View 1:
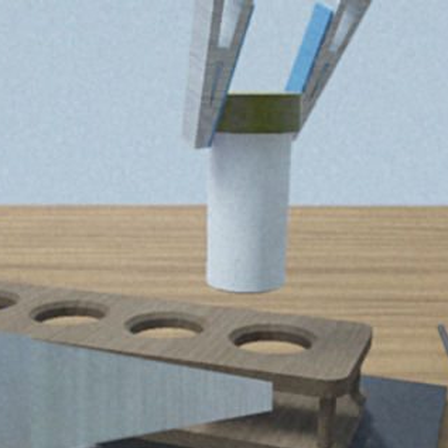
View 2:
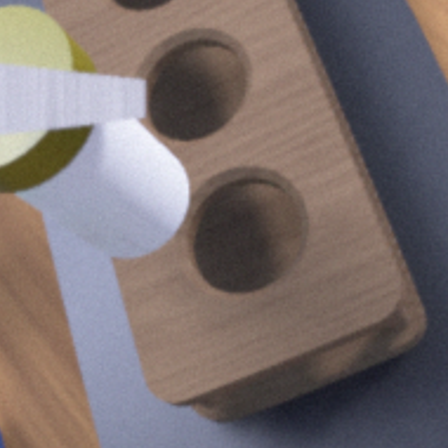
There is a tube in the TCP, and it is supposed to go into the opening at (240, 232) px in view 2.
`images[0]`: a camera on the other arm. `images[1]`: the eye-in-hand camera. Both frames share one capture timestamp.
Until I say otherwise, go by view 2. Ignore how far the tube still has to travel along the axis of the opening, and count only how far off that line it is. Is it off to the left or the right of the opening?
left

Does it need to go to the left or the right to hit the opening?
right
